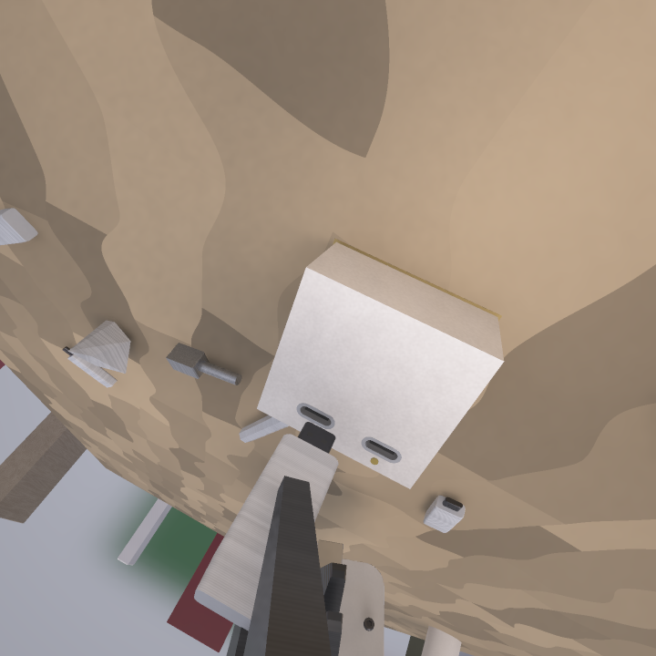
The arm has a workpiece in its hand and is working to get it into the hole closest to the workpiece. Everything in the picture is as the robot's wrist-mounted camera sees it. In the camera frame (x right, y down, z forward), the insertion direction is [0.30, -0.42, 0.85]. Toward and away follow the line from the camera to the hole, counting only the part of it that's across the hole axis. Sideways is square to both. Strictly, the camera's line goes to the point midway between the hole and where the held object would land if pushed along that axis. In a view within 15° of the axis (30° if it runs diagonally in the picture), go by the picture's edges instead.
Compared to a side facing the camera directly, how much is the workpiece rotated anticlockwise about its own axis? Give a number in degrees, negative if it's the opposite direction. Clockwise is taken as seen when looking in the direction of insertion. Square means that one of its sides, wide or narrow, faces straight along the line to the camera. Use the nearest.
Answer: 0
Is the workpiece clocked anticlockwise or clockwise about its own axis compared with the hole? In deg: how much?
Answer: 0°
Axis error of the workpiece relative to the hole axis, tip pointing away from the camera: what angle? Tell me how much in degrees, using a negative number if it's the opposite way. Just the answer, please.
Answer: -9
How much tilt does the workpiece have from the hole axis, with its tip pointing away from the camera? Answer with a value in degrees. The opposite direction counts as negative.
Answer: -9
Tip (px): (320, 430)
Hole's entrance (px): (315, 416)
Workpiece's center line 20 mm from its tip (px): (285, 501)
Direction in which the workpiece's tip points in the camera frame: [0.35, -0.54, 0.77]
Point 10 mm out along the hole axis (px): (301, 442)
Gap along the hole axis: 4 mm
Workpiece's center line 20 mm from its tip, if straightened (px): (288, 493)
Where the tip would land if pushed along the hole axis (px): (325, 421)
